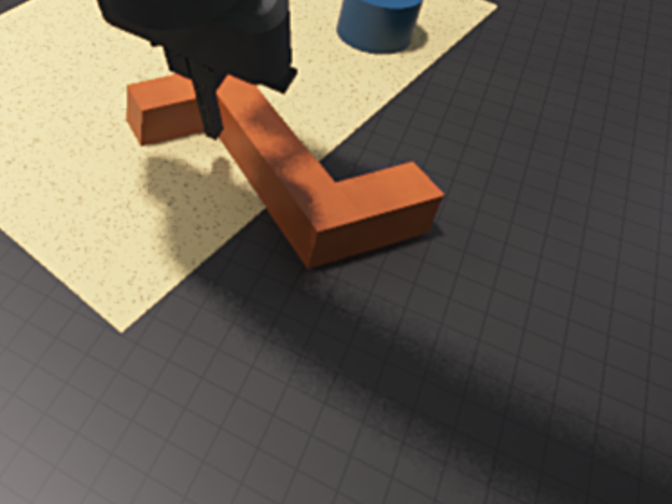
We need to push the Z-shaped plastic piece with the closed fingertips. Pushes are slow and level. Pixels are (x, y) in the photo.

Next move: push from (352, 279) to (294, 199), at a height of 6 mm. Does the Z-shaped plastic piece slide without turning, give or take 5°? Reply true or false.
true
